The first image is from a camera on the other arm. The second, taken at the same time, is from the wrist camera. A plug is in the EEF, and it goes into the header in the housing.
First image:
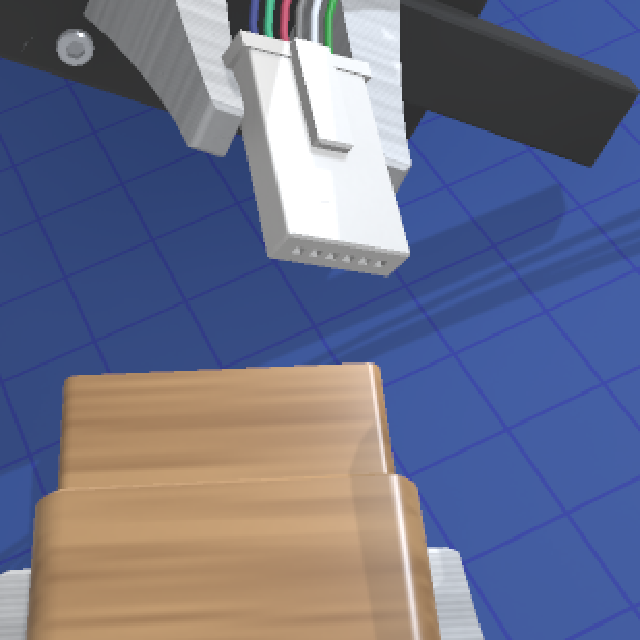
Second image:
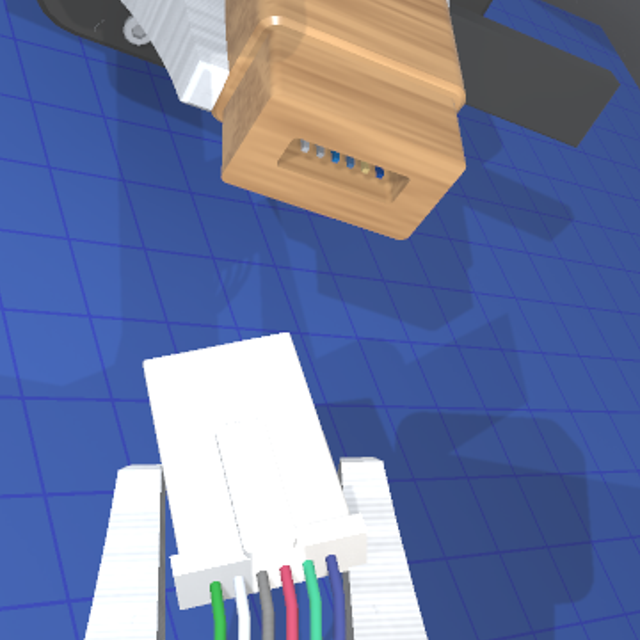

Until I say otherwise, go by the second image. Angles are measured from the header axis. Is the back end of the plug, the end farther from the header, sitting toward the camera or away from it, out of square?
Toward the camera
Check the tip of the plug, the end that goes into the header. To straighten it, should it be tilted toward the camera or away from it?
Toward the camera
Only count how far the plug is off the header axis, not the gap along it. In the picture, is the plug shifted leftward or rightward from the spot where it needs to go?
It's shifted leftward.
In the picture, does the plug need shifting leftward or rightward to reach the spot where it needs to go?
It needs shifting rightward.
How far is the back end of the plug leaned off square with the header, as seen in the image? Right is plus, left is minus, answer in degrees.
12°
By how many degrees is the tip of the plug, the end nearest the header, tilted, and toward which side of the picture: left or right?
12° to the left
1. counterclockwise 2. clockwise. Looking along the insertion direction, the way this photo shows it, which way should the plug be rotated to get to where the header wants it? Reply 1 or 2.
2
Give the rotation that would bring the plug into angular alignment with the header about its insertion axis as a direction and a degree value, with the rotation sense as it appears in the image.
clockwise 28 deg
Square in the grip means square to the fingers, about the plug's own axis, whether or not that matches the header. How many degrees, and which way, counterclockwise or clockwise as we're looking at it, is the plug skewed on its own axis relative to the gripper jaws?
3 degrees counterclockwise
